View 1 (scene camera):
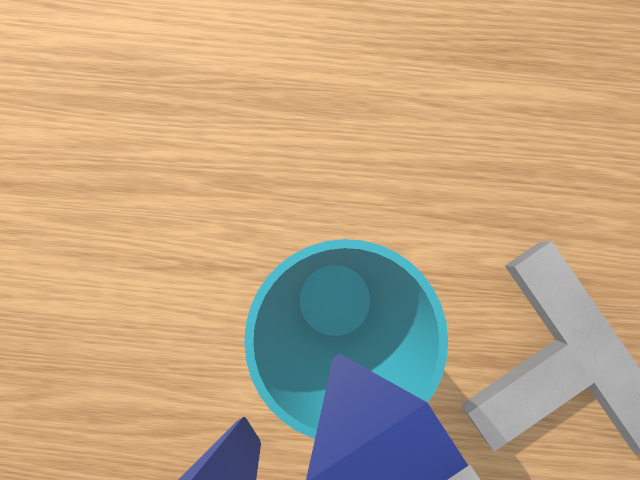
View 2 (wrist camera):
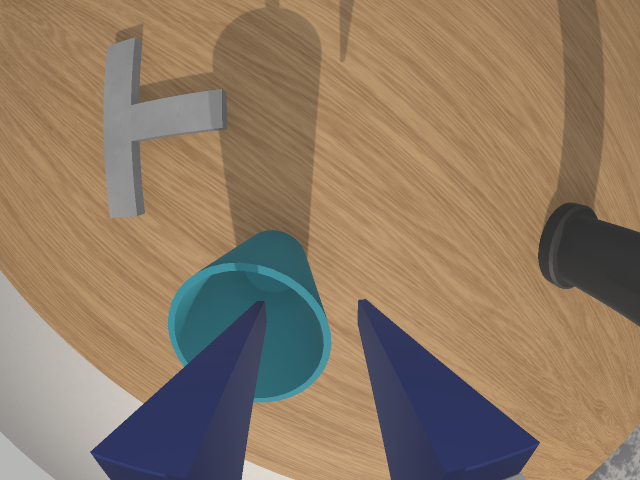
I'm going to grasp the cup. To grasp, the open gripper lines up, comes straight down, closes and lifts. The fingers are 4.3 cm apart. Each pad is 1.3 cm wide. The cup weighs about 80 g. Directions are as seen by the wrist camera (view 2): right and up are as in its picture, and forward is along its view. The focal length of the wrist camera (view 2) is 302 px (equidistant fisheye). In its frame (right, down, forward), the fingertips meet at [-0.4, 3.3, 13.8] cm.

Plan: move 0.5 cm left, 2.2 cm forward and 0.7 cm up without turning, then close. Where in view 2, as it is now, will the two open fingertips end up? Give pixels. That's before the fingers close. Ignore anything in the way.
[263, 290] and [342, 289]

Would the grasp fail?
No

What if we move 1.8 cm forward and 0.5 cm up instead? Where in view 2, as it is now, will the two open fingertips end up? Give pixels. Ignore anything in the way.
[271, 295] and [353, 294]

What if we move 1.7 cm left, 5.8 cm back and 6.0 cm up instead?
[177, 149] and [324, 141]

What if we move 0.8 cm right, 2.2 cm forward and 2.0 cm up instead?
[286, 265] and [367, 264]

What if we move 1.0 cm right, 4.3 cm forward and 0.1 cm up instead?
[294, 294] and [365, 292]

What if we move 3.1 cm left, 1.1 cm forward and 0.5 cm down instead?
[212, 313] and [293, 314]

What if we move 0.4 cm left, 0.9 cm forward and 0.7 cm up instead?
[260, 294] and [347, 293]

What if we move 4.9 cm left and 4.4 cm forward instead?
[203, 292] and [268, 293]

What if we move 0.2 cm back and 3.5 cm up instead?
[263, 237] and [359, 236]
